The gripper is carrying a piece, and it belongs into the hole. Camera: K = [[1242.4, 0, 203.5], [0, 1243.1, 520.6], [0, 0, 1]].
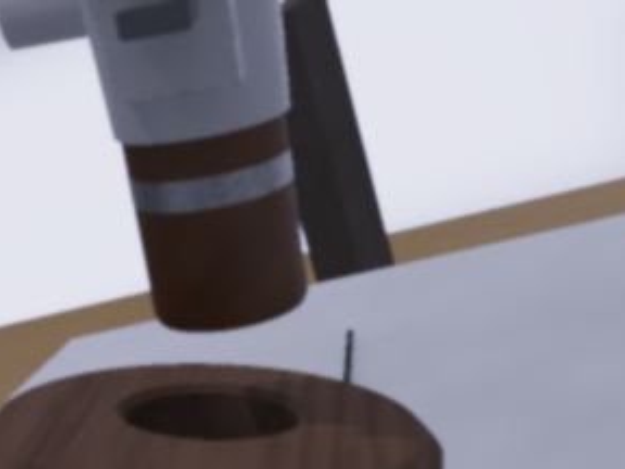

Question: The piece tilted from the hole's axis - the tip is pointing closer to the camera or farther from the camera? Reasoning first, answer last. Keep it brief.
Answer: If it were straight, the piece would be seen about 78° from end-on
It's seen about 73° from end-on
Its back end leans 78 - 73 = 5° closer to the camera, so its tip points farther from the camera
=> farther
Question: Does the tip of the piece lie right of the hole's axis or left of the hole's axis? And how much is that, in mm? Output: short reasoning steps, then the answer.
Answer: Tip at (232, 306), hole at (212, 409)
Gap along the axis ≈ 11.3 mm
Pushed straight in, it lands at (229, 402)
Its miss has a component of 16.8 px right
Scale that way ≈ 8.68 px/mm
Offset = 16.8 / 8.68 = 1.9 mm
=> right, 1.9 mm
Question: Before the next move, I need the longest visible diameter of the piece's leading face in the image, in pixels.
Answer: 148 px
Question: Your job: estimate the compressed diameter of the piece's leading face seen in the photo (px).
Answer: 45 px
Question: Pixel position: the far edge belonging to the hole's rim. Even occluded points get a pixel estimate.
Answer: (213, 385)
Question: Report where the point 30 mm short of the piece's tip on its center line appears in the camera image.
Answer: (184, 25)
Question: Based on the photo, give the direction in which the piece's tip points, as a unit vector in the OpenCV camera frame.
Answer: [0.17, 0.88, 0.45]
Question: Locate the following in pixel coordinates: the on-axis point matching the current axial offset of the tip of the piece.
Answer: (214, 311)
